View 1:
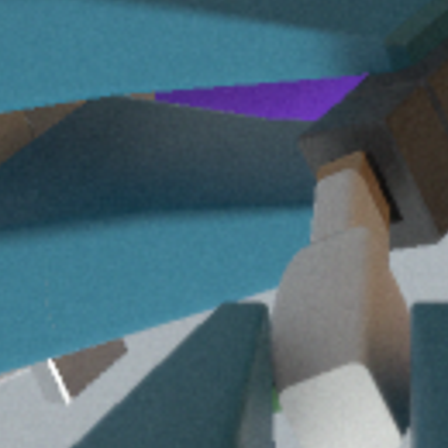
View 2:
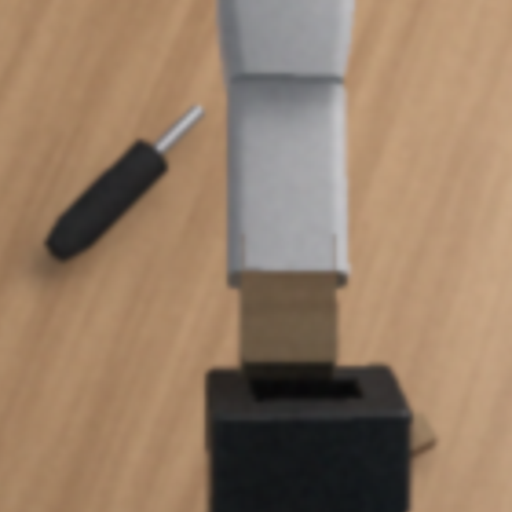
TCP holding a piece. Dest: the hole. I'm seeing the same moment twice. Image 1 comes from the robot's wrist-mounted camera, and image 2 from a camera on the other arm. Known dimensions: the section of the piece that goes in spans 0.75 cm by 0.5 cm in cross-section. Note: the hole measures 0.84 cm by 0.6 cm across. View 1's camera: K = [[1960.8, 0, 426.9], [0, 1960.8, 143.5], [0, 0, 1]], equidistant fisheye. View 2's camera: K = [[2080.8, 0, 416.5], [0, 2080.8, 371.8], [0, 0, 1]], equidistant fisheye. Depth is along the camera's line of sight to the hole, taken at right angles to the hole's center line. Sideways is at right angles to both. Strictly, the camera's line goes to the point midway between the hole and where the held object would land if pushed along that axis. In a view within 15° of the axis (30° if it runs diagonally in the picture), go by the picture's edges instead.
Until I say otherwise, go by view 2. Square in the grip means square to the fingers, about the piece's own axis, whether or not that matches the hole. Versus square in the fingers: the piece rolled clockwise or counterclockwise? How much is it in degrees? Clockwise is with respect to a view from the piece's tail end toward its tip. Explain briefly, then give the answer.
Across its tip, its midline runs from (240, 370) to (336, 370)
Square in the fingers, that would run from (244, 375) to (333, 365)
So it's rolled about 23° counterclockwise
Final answer: Counterclockwise, 23°
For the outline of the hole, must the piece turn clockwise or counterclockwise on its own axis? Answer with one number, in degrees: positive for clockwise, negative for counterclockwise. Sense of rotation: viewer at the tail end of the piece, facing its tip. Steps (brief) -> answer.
Across its tip, its midline runs from (240, 370) to (336, 370)
Matched to the hole, that would run from (240, 369) to (336, 370)
So it's rolled about 1° clockwise
Final answer: -1
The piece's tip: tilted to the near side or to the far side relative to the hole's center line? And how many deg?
Near side, 33°
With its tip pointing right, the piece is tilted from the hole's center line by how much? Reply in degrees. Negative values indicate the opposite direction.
1
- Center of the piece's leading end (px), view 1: (354, 187)
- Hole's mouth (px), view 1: (366, 191)
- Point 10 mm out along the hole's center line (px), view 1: (317, 238)
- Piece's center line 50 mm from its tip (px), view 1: (341, 407)
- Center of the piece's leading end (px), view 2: (288, 370)
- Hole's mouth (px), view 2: (305, 388)
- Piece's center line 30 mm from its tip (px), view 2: (284, 22)
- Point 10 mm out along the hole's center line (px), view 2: (306, 264)
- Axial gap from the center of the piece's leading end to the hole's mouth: 1.5 mm
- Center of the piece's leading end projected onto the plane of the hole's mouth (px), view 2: (288, 388)
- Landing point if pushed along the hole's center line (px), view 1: (361, 180)
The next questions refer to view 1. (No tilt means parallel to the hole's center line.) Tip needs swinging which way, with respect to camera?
Toward the camera.
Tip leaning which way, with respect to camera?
Away from the camera.
